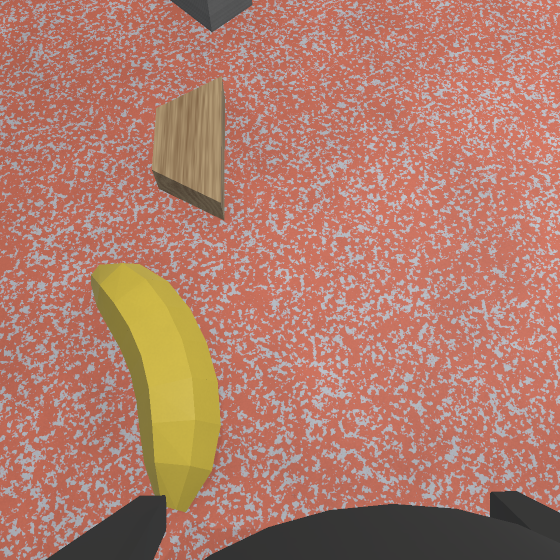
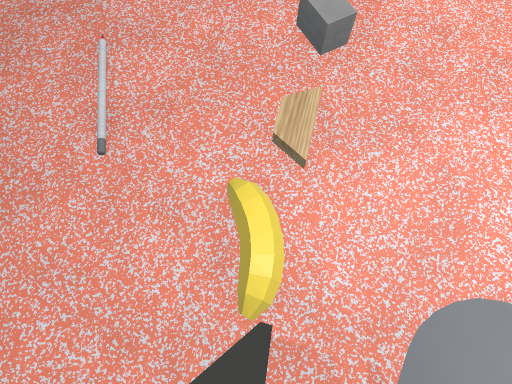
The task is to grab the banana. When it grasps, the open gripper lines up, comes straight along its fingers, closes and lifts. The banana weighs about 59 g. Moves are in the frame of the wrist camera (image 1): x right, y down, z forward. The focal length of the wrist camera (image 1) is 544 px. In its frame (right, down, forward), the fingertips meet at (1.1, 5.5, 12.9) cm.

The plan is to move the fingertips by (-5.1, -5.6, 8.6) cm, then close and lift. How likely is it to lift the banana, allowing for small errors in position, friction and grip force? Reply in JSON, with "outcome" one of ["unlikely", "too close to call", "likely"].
{"outcome": "unlikely"}
